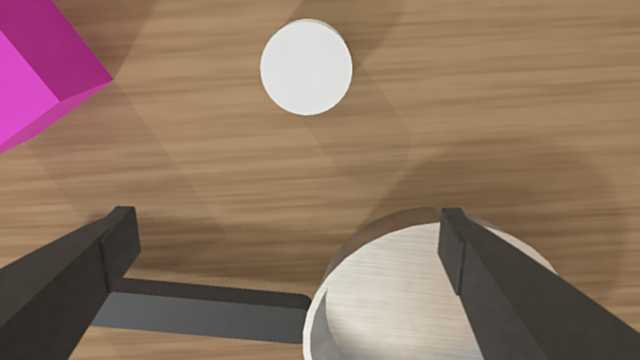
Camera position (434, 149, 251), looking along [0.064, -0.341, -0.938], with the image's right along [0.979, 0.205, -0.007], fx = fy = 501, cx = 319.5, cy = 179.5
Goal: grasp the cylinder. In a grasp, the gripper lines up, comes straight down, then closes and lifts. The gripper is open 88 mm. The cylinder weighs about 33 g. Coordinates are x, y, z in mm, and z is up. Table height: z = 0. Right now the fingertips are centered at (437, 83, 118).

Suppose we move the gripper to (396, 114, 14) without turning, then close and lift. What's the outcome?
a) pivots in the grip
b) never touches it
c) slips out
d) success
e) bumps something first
e

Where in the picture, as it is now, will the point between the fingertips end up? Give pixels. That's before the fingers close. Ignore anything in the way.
(227, 54)

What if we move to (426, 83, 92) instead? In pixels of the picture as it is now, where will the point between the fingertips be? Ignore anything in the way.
(262, 189)

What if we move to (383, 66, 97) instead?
(123, 217)
